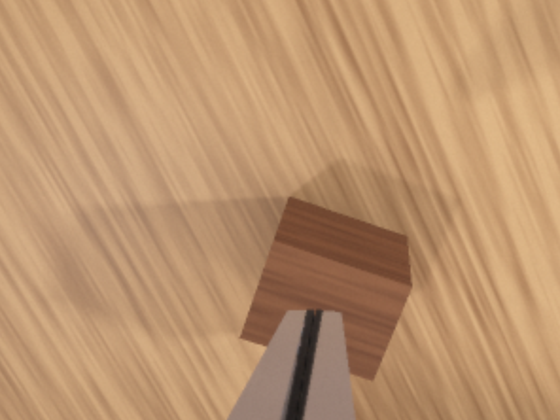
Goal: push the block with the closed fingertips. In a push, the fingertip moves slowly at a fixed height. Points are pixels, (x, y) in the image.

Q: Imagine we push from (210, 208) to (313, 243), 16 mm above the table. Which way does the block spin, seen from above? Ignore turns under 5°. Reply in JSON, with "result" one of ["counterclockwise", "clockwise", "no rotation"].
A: {"result": "clockwise"}
